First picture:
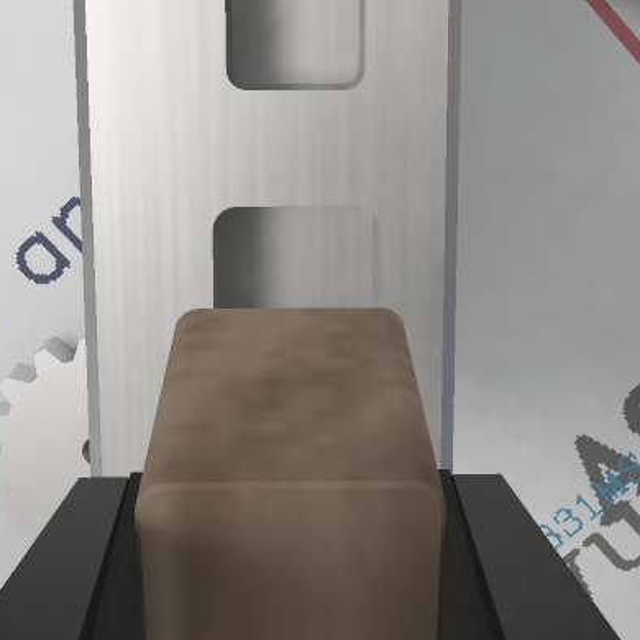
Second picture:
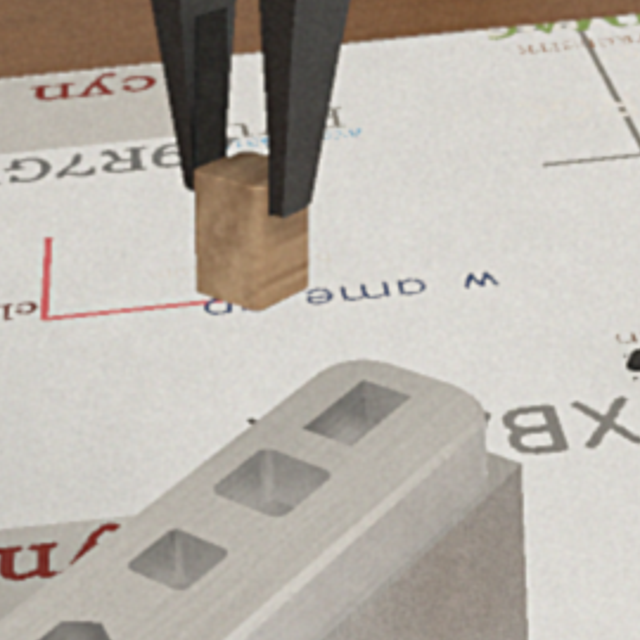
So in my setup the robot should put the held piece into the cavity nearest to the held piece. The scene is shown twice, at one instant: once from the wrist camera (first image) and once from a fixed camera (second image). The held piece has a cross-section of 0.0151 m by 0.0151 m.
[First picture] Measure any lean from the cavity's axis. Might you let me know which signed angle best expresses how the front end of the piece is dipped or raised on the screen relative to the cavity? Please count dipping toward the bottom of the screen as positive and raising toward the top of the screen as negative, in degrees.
-9°
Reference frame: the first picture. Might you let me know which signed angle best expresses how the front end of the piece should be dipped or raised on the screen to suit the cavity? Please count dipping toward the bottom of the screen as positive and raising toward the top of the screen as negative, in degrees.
+9°
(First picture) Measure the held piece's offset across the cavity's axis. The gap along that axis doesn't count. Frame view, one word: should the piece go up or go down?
down
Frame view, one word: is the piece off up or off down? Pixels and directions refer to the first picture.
up
